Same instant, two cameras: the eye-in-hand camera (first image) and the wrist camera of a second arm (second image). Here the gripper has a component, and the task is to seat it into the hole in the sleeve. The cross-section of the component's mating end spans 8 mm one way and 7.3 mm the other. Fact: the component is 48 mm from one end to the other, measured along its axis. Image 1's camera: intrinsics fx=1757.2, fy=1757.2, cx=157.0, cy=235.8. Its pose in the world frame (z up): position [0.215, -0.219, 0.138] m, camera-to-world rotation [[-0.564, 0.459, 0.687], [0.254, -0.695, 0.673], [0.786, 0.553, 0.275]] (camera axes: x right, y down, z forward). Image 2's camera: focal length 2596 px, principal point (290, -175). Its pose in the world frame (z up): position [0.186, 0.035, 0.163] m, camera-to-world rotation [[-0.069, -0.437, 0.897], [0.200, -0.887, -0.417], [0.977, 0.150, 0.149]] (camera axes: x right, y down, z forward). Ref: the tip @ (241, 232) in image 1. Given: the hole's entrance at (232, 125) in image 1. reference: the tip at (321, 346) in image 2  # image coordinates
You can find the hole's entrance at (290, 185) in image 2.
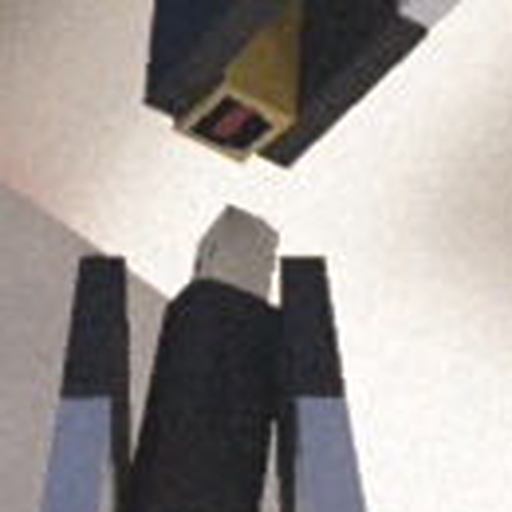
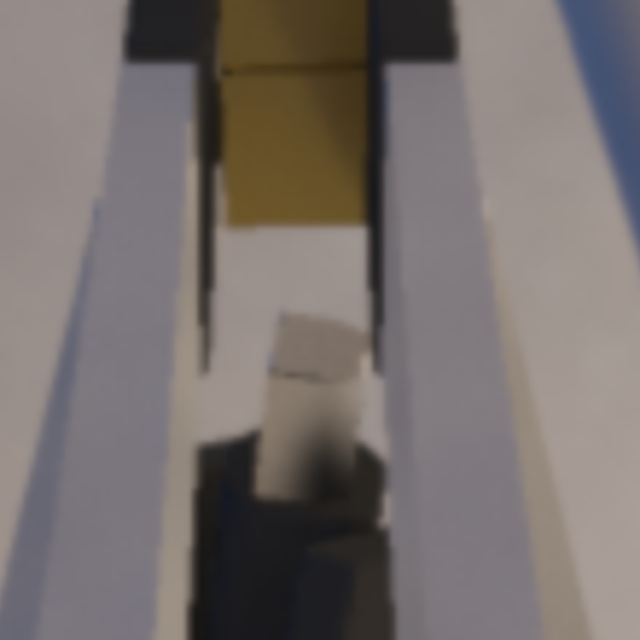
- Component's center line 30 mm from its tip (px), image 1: (202, 451)
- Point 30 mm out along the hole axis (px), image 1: (214, 335)
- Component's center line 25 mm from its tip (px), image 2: (290, 600)
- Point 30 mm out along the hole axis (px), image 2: (290, 503)
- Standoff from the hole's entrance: 14.8 mm
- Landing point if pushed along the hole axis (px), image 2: (322, 184)
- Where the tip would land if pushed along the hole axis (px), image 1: (249, 133)
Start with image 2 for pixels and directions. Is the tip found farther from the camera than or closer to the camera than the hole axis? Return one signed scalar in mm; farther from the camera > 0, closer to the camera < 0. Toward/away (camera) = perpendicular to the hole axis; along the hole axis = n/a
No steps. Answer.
+0.1
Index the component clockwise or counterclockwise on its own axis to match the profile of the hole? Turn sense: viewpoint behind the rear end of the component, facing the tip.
Clockwise
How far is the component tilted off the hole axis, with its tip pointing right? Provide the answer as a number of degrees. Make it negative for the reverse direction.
+5
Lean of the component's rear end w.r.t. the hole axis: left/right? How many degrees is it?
Left, 5°
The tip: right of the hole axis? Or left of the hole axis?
Right
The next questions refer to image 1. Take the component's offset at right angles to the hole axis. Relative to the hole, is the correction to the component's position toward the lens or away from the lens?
Toward the lens
